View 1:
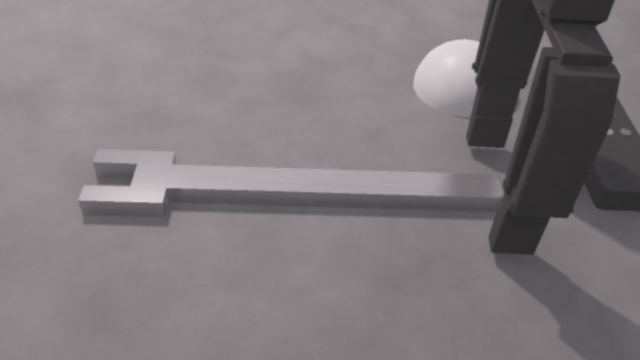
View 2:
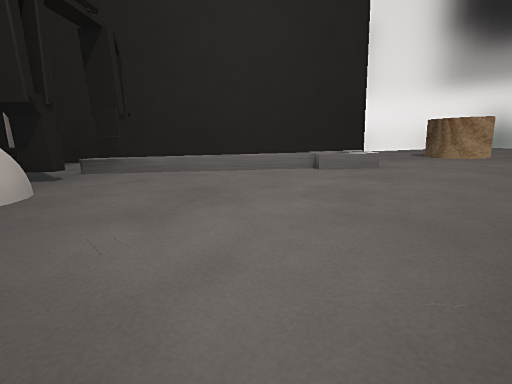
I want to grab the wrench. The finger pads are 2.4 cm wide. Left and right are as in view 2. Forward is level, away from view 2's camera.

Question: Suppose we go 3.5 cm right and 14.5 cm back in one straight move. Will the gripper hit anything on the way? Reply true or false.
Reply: true
